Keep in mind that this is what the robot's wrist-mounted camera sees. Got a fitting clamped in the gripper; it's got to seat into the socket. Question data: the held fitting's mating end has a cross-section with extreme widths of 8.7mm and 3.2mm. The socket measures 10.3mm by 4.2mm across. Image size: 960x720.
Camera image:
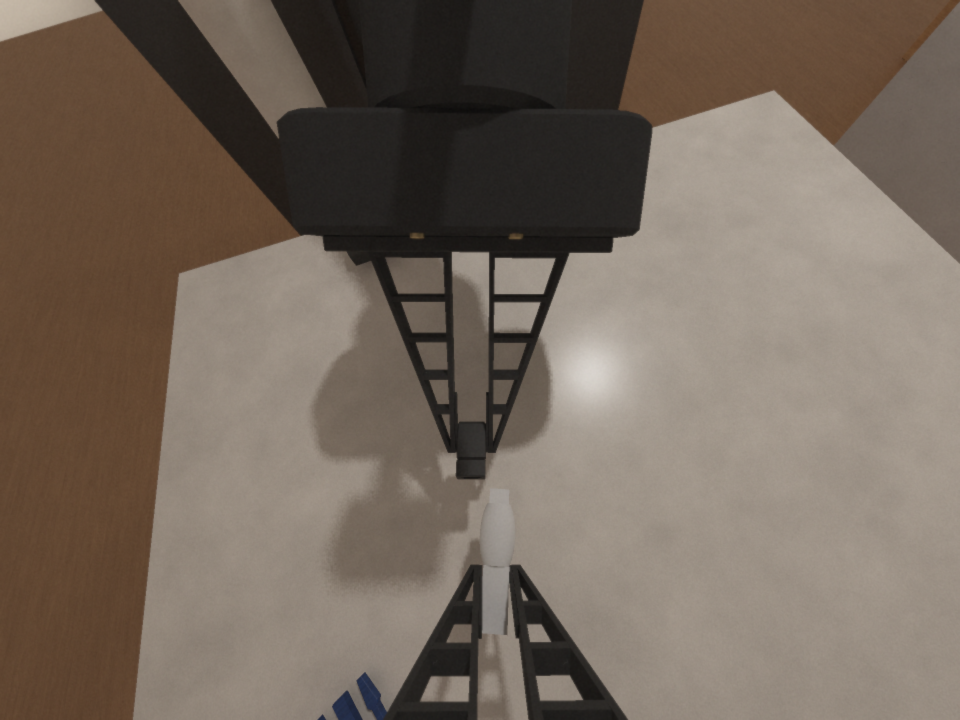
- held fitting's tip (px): (499, 489)
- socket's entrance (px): (470, 478)
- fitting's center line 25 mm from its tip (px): (496, 552)
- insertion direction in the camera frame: [0.00, -0.87, 0.50]
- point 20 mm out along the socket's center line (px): (469, 526)
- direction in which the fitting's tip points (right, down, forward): [0.06, -0.86, 0.51]
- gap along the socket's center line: 5 mm
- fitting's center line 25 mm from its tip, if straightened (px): (500, 552)
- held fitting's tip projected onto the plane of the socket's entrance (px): (499, 477)

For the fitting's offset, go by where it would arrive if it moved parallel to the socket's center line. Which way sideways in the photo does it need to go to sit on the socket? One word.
left

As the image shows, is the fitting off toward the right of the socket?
Yes

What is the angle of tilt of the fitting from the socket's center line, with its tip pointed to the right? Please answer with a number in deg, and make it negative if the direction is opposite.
+4

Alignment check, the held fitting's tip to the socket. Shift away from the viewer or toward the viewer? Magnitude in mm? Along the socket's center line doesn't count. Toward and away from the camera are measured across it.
Can't tell exactly from this view: somewhere between 6 mm toward and 4 mm away. A closer look or another angle would help.
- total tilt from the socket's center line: 4°
